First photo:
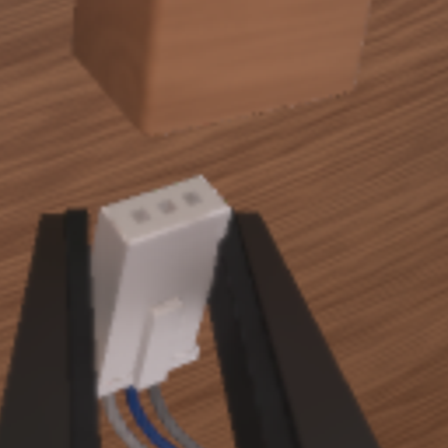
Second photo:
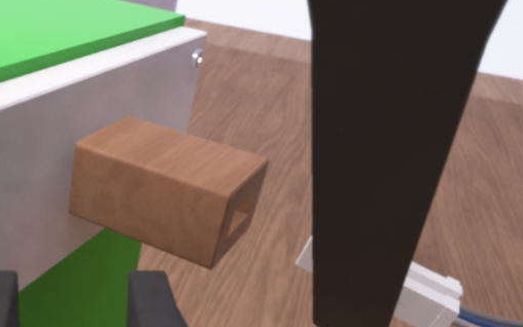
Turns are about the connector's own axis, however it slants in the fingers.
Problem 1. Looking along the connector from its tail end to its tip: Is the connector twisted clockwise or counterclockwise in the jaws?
Clockwise
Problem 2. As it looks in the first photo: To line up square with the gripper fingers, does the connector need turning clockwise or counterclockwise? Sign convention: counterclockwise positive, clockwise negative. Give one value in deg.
-28
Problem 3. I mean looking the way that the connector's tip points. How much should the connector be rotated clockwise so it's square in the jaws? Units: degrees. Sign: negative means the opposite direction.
-28
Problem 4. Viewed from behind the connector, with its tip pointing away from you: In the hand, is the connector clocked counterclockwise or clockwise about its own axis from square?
Clockwise
